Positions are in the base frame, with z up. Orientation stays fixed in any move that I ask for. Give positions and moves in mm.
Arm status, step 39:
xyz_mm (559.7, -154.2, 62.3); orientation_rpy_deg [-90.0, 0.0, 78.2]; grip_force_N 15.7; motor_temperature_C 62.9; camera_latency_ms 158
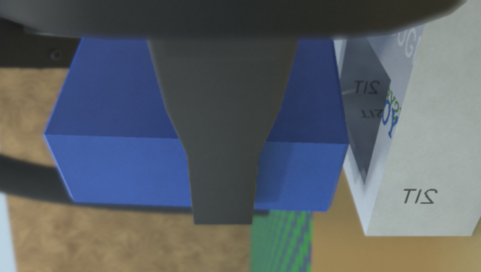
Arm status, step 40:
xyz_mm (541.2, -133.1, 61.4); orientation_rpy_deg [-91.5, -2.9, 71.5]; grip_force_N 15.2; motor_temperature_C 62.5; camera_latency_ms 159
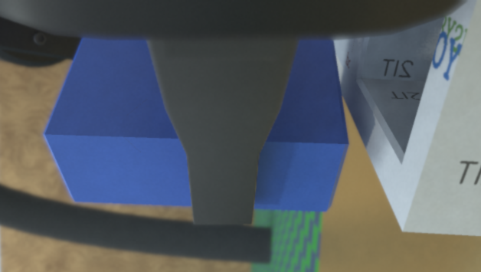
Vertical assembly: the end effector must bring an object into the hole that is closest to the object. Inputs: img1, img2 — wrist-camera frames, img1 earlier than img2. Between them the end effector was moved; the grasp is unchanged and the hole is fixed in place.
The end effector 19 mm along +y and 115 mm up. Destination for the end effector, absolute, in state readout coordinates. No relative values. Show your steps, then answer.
Now at (541.2, -133.1, 61.4)
Move by (0.0, 19.0, 115.0)
x: 541.2 + 0.0 = 541.2
y: -133.1 + 19.0 = -114.1
z: 61.4 + 115.0 = 176.4
Answer: (541.2, -114.1, 176.4)
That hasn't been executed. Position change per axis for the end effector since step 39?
(-18.5, 21.1, -0.9)
